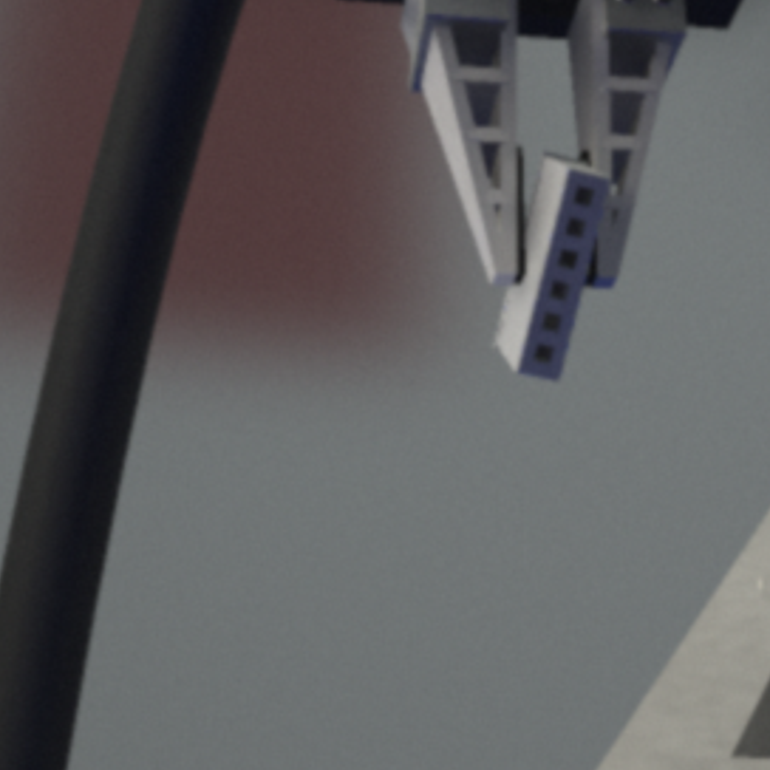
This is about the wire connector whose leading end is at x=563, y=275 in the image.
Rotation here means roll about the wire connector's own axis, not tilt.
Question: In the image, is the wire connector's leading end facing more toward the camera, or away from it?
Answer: Toward
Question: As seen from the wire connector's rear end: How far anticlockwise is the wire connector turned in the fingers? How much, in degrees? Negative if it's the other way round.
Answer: 10
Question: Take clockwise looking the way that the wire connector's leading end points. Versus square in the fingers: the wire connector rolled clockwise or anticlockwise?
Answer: Anticlockwise
